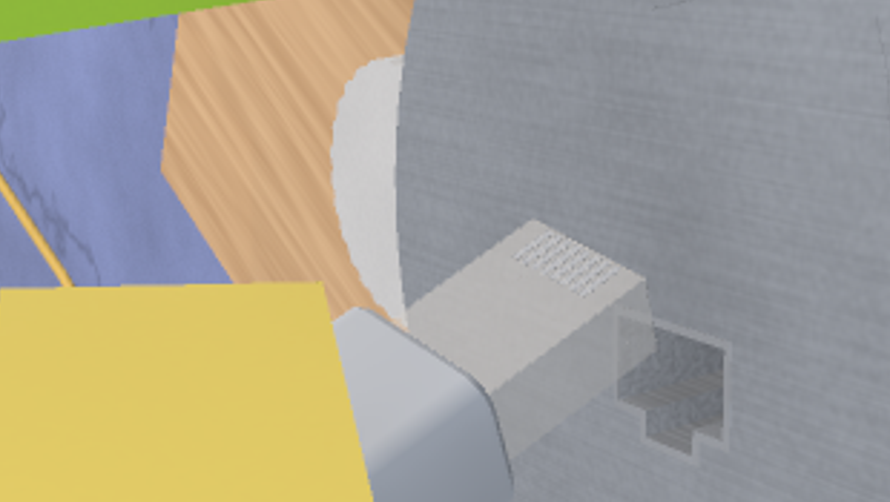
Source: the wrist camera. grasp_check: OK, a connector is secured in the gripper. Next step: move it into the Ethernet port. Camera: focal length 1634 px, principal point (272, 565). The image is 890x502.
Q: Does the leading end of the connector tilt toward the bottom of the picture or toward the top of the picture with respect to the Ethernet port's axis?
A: up
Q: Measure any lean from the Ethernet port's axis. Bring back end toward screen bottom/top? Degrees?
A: Toward screen top, 19.6°
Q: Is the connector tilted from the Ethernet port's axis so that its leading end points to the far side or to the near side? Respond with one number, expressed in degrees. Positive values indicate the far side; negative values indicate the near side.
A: -7.3
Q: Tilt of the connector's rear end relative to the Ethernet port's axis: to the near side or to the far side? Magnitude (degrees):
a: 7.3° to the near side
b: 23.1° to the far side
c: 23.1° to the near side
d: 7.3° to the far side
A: d
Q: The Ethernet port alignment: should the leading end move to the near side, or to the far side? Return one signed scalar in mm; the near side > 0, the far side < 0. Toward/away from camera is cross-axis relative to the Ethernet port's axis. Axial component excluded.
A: -3.9
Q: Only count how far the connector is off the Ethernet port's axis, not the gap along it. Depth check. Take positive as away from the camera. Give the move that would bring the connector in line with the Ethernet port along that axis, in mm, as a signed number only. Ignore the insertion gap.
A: +3.9
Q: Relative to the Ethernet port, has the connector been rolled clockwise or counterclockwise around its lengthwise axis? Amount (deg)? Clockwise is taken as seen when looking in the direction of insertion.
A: 13.4° clockwise
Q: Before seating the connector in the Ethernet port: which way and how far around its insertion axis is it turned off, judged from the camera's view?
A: clockwise 13.4°
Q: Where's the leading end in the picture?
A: (596, 281)
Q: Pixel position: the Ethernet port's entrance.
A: (669, 376)
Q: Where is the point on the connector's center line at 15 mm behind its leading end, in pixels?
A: (437, 398)
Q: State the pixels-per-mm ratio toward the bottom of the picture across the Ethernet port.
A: 13.1
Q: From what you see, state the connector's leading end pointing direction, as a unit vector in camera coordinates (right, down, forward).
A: [0.78, -0.58, 0.21]
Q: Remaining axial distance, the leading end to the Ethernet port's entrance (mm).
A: 7.1 mm
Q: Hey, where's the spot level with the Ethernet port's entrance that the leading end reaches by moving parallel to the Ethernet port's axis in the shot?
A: (674, 261)
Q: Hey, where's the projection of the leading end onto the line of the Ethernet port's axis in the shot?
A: (593, 397)
